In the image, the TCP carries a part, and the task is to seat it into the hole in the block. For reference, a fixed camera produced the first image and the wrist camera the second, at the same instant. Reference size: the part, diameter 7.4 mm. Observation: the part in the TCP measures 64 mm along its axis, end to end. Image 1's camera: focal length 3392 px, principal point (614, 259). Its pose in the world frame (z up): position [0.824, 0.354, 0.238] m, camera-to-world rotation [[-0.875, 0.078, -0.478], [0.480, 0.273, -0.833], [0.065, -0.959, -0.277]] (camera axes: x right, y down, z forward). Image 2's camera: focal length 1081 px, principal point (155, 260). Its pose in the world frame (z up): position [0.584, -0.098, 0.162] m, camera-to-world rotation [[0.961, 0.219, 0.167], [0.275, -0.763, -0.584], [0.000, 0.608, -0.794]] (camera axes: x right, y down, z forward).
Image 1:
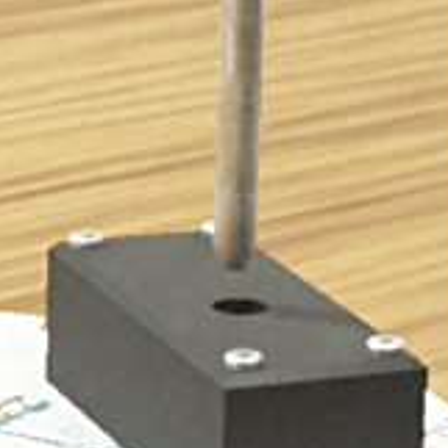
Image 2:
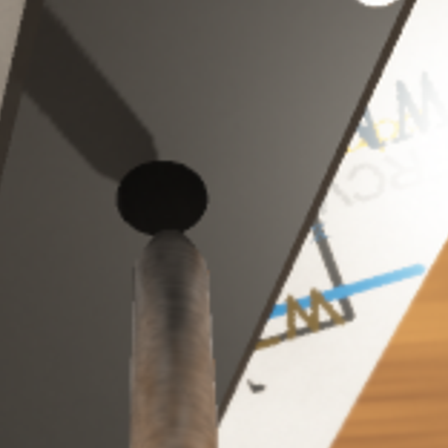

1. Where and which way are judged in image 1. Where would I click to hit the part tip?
(233, 267)

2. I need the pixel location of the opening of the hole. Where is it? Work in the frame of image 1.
(240, 306)

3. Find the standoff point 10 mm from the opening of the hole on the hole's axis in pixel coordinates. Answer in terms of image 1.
(242, 251)

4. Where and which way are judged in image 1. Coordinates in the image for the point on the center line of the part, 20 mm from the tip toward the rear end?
(237, 155)

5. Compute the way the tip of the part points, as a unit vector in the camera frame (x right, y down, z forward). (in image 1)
[-0.07, 0.96, 0.28]

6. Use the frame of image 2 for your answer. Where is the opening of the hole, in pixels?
(161, 199)

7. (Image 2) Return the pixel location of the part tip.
(170, 245)

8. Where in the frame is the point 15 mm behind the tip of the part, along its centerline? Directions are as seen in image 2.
(171, 342)

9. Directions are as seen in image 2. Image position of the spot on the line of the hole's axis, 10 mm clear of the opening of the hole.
(162, 255)

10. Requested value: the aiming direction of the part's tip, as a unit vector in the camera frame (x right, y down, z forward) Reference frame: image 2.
[0.00, -0.61, 0.79]

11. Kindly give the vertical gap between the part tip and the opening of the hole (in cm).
0.69

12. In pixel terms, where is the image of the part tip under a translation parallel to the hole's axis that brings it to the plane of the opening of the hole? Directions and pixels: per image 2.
(169, 207)

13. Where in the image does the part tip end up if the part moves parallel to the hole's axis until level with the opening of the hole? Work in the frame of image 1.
(232, 305)

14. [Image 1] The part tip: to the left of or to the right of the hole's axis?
left

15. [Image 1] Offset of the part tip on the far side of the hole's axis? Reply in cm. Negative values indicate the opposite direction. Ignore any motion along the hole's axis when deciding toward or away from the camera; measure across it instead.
0.03

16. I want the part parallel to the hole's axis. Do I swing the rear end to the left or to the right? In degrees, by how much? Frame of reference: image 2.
0°
